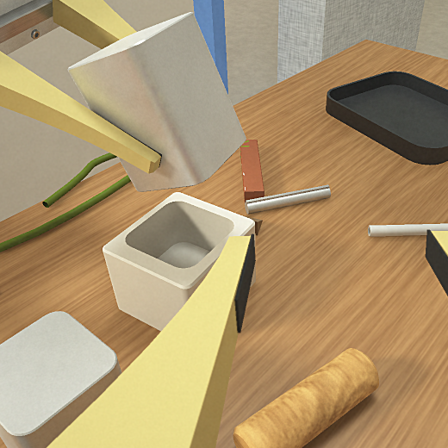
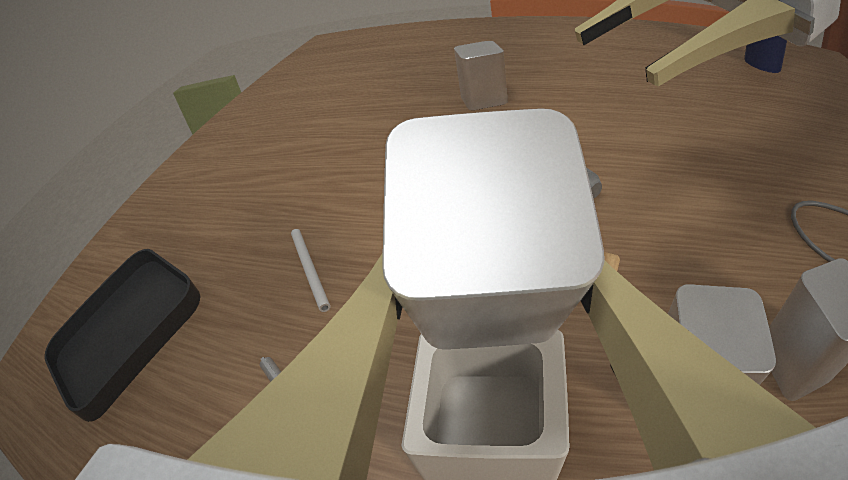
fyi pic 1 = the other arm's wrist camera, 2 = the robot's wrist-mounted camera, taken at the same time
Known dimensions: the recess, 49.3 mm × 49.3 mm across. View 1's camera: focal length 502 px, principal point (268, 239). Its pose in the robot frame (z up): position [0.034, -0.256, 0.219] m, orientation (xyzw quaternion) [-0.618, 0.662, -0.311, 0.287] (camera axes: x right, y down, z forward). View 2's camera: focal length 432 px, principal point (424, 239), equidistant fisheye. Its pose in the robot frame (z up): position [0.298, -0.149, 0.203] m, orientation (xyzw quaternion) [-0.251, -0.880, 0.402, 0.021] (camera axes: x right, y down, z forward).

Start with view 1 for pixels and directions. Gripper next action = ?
Tilt the held block's rear end 19.1° right and 12.4° to the near side, pivoting on its leading end. Turn it 5.3° clockwise, as seen from its rear end. Move the held block 10.4 mm left and 13.6 mm to the far side. Then guide it straight in.
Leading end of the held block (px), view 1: (192, 164)
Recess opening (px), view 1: (180, 231)
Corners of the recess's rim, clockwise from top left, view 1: (118, 241), (174, 197), (240, 223), (188, 272)
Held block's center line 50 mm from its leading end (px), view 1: (143, 66)
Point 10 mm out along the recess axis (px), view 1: (178, 218)
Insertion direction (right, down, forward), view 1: [0.00, 0.77, 0.64]
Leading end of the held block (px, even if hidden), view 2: (487, 281)
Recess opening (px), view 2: (485, 390)
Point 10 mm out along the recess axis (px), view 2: (483, 380)
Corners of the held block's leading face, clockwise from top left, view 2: (421, 227), (543, 218), (558, 339), (424, 349)
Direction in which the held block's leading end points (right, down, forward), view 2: [0.13, 0.40, 0.91]
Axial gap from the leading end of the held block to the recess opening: 51.9 mm
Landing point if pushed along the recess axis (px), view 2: (493, 357)
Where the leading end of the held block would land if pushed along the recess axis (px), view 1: (200, 244)

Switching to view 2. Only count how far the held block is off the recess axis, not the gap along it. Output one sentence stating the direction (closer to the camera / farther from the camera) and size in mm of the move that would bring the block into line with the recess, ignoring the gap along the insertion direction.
Move it 16.3 mm closer to the camera.
